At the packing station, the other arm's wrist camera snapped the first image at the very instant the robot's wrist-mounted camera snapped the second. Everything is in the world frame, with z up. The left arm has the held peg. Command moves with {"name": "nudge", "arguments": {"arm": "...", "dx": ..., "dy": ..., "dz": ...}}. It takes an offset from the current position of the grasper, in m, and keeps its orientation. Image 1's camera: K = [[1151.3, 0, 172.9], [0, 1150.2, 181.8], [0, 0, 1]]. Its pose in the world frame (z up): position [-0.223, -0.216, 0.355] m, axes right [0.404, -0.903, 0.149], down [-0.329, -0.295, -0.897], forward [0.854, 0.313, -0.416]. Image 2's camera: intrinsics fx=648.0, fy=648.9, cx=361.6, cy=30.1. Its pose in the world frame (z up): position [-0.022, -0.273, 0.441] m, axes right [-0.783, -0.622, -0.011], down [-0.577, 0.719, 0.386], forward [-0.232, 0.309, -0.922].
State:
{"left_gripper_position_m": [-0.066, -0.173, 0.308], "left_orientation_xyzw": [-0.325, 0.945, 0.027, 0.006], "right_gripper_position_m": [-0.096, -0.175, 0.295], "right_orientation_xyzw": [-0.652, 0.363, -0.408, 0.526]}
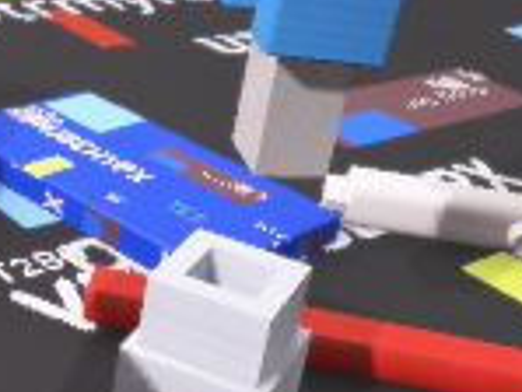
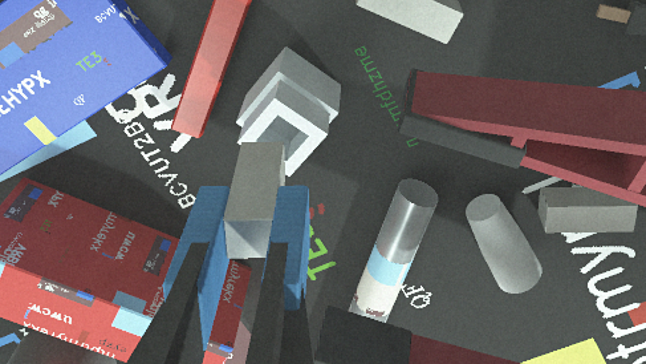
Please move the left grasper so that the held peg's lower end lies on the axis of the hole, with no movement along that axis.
{"name": "nudge", "arguments": {"arm": "left", "dx": -0.005, "dy": 0.002, "dz": 0.000}}

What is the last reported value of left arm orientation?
[-0.325, 0.945, 0.027, 0.006]

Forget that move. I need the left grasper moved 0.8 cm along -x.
{"name": "nudge", "arguments": {"arm": "left", "dx": -0.008, "dy": 0.000, "dz": 0.000}}
